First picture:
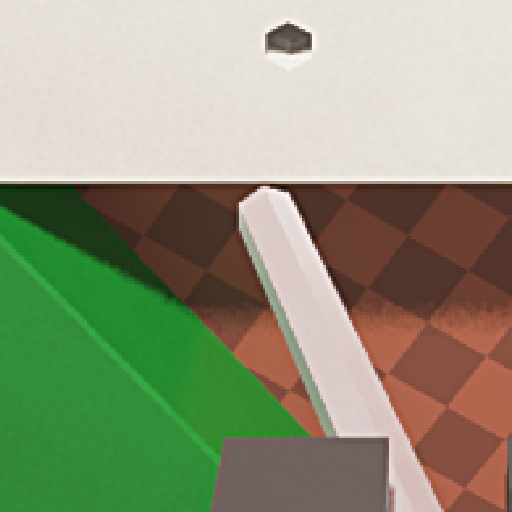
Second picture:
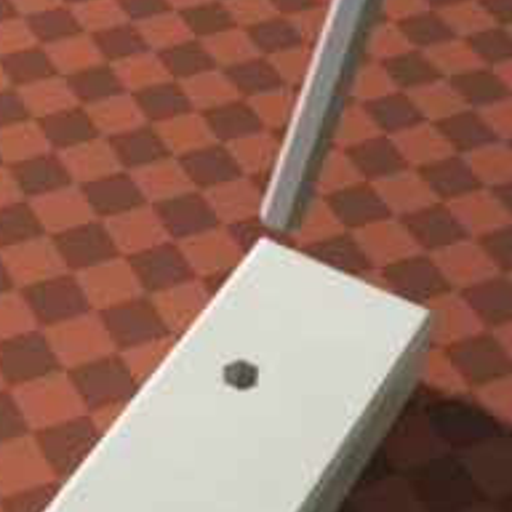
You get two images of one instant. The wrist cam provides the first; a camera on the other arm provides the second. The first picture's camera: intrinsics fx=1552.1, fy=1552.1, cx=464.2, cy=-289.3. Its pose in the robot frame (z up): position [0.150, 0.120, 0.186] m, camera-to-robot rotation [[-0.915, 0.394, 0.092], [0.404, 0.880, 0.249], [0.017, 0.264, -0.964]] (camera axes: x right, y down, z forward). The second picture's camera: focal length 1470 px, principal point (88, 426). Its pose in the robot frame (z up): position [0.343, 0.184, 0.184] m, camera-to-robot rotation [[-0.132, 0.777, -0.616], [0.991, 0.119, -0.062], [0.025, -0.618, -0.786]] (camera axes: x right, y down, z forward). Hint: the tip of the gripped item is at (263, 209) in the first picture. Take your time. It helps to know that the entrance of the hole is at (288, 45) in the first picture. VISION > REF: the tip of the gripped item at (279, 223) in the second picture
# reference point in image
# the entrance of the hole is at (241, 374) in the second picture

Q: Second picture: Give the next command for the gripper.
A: Tilt the gripped item's back end 9° left and 19° to the near side, pivoting on its tip. Shift the gripped item 2 mm left. Then guide it straight in.
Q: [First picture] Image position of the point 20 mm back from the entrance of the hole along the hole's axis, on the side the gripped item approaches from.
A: (271, 135)
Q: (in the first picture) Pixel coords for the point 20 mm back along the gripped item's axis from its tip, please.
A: (321, 338)
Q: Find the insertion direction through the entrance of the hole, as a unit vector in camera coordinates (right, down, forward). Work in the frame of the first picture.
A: [-0.02, -0.26, 0.96]
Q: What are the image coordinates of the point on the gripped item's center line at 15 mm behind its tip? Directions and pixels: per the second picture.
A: (316, 118)
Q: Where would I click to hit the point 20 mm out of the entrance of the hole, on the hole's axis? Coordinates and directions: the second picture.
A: (257, 280)
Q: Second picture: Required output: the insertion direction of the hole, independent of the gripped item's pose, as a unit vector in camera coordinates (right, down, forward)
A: [-0.03, 0.62, 0.79]
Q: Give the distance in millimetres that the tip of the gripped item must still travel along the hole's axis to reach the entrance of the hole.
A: 31 mm
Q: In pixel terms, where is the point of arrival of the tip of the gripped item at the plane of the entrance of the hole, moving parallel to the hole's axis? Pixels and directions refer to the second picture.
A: (252, 377)
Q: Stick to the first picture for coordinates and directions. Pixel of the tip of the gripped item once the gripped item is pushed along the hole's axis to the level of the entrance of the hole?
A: (291, 58)
